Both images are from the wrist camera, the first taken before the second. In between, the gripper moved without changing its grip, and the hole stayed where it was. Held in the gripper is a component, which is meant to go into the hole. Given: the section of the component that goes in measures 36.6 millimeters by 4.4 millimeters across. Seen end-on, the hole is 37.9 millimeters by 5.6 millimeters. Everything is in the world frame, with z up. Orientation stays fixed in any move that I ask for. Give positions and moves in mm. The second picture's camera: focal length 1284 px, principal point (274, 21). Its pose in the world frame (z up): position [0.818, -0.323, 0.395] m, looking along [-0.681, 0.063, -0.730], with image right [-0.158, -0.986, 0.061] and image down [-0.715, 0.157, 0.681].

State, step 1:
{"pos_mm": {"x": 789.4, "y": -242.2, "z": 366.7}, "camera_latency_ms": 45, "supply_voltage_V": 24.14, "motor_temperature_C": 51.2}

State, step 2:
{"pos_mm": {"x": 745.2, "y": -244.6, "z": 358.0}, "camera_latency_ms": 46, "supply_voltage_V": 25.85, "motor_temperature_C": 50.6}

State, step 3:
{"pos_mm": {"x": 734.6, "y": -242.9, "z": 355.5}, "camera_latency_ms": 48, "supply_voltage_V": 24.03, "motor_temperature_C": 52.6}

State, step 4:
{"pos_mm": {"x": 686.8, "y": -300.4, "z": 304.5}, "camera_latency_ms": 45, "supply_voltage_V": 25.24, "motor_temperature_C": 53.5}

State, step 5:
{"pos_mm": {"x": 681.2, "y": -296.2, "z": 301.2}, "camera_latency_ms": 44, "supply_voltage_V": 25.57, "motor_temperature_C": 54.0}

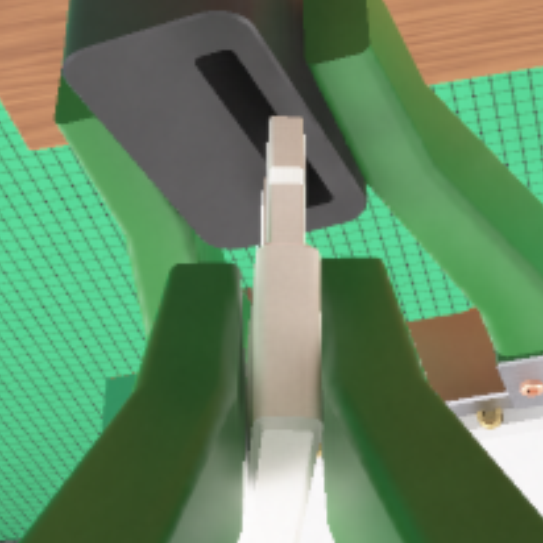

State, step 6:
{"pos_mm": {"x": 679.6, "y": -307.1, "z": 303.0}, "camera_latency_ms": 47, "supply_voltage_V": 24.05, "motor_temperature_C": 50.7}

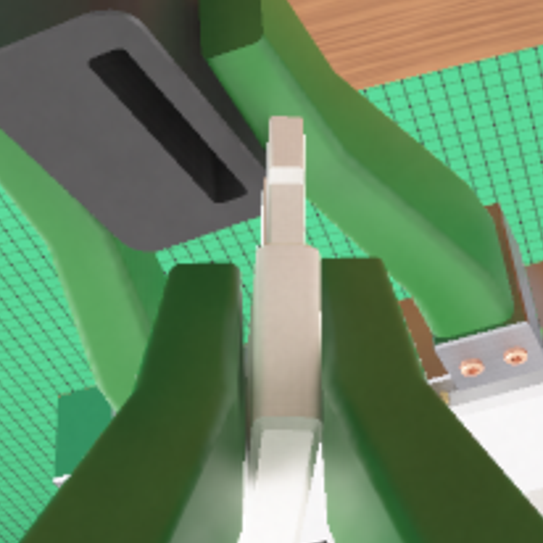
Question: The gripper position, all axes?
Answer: {"x": 679.6, "y": -307.1, "z": 303.0}
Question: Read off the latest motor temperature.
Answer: 50.7 C
